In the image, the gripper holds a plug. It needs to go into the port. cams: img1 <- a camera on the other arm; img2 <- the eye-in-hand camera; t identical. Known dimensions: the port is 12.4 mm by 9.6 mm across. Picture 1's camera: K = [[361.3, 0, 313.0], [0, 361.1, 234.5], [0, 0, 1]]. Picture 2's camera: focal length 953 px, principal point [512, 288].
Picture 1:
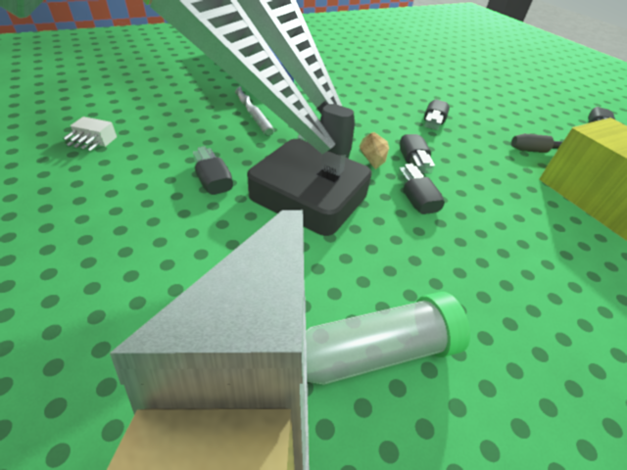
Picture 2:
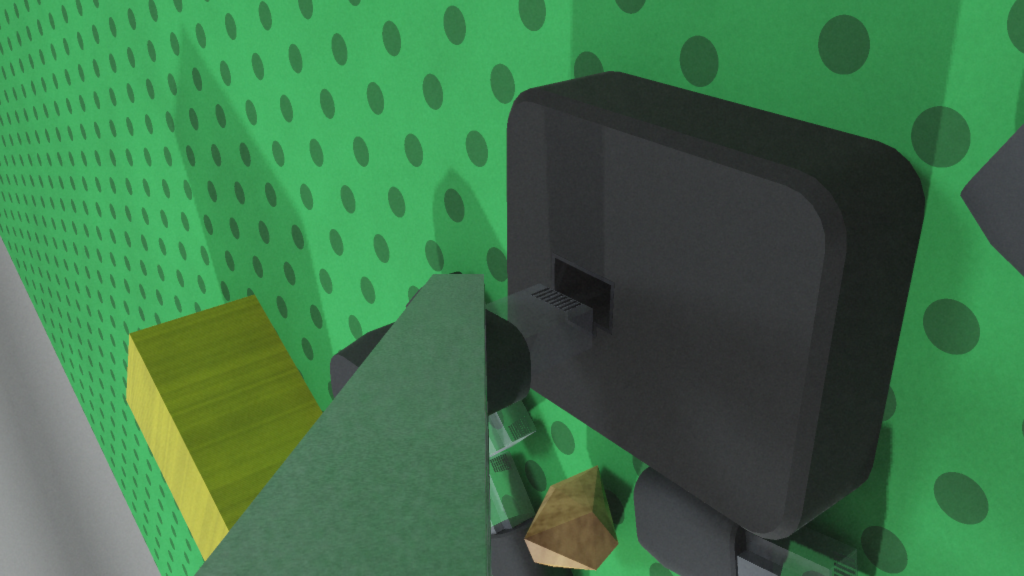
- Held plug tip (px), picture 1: [332, 170]
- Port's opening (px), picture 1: [328, 175]
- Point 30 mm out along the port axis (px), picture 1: [334, 128]
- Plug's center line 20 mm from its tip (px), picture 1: [335, 139]
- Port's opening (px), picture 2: [581, 292]
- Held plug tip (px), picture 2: [566, 314]
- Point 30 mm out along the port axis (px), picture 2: [416, 357]
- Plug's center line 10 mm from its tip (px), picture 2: [517, 335]
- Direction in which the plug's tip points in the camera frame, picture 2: [0.76, -0.29, 0.59]
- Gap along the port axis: 2.3 mm
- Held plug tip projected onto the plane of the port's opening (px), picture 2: [577, 309]
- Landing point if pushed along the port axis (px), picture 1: [332, 173]

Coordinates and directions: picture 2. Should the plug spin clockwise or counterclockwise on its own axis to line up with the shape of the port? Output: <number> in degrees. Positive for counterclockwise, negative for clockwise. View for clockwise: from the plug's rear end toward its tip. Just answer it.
-1

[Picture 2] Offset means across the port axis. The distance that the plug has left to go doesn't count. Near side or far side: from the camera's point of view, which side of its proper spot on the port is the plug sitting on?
Far side

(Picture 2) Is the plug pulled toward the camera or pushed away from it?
pushed

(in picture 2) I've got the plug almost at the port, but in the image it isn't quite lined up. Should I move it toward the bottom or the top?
top

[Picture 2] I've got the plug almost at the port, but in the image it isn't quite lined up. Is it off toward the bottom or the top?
bottom

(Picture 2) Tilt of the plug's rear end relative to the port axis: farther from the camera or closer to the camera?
Closer

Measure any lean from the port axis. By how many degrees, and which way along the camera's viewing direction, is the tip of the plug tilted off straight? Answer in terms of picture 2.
2° away from the camera
